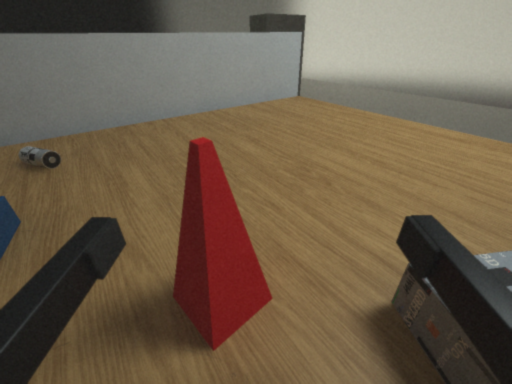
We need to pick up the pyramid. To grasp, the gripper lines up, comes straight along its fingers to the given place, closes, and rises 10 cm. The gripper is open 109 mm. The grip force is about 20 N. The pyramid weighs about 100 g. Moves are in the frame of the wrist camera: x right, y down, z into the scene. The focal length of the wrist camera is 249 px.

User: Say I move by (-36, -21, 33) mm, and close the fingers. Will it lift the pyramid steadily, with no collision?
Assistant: Yes.

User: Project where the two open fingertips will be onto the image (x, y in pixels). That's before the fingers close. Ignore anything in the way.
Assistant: (88, 181) and (294, 180)

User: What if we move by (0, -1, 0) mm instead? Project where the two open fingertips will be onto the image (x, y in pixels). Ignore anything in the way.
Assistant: (122, 228) and (400, 226)

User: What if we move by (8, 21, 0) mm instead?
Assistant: (142, 283) and (420, 282)
